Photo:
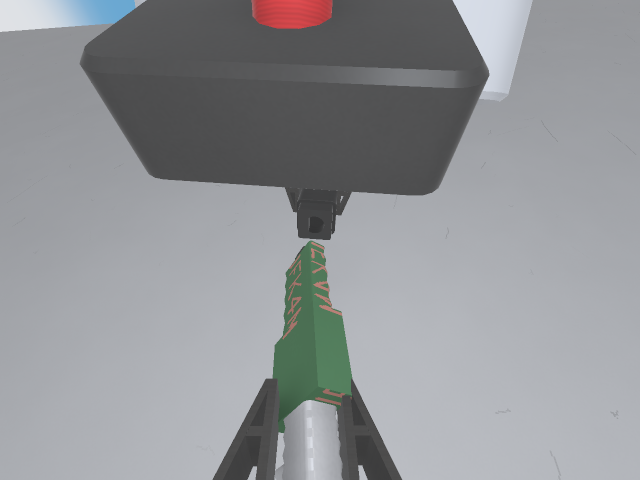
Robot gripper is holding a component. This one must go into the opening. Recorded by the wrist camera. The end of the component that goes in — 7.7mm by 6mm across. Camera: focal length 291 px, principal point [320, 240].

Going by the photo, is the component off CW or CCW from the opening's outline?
It's off 31° CW.
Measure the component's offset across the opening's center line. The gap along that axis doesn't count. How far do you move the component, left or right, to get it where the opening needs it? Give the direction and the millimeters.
2 mm right
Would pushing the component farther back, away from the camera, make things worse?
No
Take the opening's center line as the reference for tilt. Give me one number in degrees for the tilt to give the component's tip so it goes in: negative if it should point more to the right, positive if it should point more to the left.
-9°
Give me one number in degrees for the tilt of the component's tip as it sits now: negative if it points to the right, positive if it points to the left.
+9°
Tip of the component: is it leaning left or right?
Left.
